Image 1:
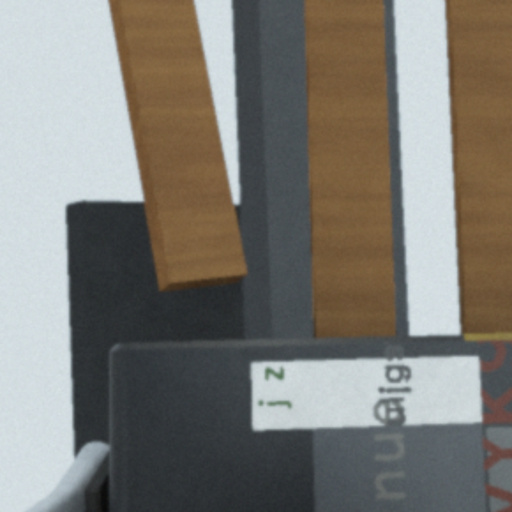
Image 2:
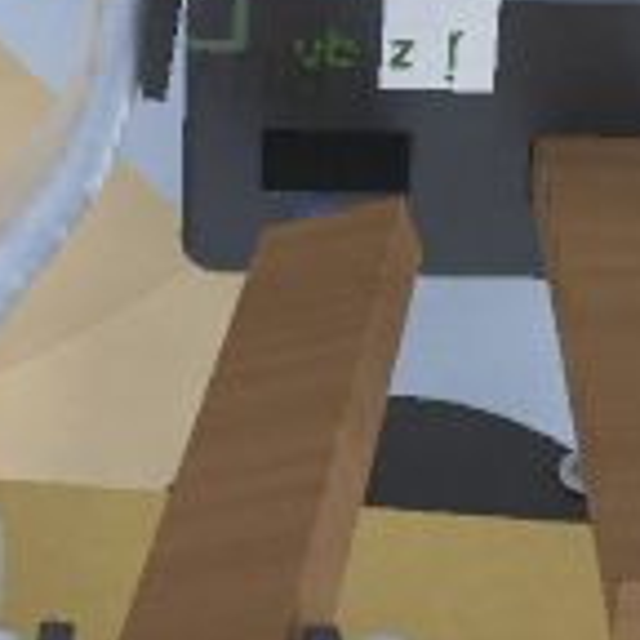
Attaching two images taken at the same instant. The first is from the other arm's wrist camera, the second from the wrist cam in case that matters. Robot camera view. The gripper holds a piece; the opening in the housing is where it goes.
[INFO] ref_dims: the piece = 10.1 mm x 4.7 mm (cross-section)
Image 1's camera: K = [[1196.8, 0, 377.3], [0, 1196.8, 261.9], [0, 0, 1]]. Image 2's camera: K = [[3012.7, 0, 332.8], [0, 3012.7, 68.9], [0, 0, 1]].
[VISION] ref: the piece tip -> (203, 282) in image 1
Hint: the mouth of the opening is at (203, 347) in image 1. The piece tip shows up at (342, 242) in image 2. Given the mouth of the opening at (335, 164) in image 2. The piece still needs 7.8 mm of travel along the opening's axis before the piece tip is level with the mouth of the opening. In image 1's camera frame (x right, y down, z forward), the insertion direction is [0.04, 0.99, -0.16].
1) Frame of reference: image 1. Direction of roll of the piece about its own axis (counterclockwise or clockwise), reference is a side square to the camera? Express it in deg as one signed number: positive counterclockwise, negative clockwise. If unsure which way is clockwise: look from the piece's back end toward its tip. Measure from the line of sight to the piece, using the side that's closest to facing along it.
20
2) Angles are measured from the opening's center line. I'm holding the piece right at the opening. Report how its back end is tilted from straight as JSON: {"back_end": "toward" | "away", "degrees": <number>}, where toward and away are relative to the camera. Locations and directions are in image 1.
{"back_end": "away", "degrees": 3}
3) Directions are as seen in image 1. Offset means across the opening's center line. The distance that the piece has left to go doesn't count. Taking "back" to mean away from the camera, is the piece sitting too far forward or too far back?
too far forward
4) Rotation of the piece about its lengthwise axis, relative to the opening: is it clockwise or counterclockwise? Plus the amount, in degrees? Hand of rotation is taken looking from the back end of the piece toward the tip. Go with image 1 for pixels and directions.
counterclockwise, 21 degrees
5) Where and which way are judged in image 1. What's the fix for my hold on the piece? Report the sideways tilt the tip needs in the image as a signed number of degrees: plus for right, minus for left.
-10°
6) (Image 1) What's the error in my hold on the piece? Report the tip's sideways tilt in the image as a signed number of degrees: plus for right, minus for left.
10°
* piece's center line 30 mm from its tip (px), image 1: (161, 57)
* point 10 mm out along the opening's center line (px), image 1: (202, 268)
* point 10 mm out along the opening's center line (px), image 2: (340, 236)
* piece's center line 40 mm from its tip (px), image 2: (244, 572)
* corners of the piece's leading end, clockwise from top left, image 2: (260, 228), (402, 195), (423, 256), (282, 288)
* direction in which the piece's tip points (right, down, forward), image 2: [0.14, -0.40, 0.90]
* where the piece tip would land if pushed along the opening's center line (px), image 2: (338, 186)
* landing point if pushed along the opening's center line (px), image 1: (204, 346)
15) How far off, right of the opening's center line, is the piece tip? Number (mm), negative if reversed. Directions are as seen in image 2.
0
